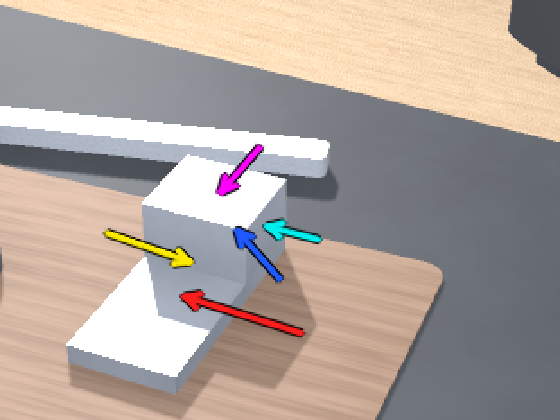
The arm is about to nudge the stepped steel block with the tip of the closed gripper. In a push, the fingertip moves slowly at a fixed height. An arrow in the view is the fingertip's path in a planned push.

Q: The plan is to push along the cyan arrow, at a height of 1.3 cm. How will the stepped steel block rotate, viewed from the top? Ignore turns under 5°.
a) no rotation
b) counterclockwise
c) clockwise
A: b

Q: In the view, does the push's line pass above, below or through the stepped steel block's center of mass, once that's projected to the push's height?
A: Above it

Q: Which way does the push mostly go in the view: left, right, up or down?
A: left

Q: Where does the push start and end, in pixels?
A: From (318, 239) to (267, 226)
